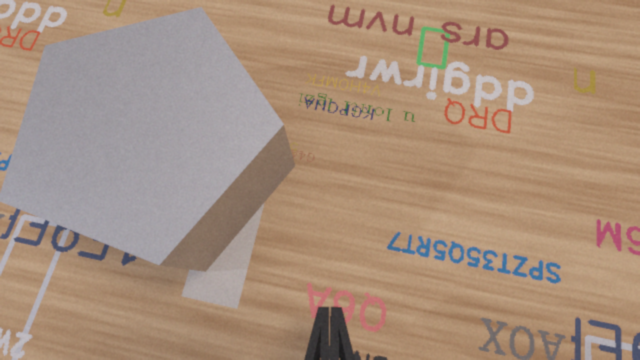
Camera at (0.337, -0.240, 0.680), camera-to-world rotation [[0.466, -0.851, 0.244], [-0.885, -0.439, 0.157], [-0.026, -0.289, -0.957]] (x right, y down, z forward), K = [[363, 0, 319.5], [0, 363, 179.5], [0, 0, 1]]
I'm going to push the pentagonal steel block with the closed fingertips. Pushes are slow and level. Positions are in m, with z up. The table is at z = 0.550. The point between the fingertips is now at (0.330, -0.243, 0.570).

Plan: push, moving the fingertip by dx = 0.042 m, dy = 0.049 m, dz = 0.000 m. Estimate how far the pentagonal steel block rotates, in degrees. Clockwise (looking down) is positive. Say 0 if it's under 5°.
-20

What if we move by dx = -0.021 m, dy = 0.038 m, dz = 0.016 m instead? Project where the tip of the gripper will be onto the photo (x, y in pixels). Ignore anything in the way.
(150, 326)

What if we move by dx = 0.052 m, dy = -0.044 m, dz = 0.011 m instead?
(559, 221)
